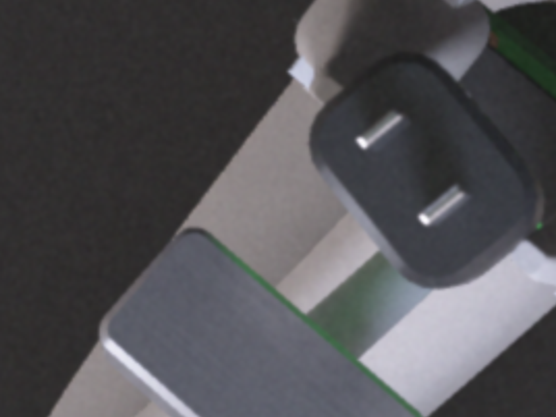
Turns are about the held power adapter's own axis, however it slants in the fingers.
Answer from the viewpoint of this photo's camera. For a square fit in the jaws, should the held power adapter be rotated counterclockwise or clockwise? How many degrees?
counterclockwise, 11.4°

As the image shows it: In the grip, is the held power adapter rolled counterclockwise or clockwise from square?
clockwise
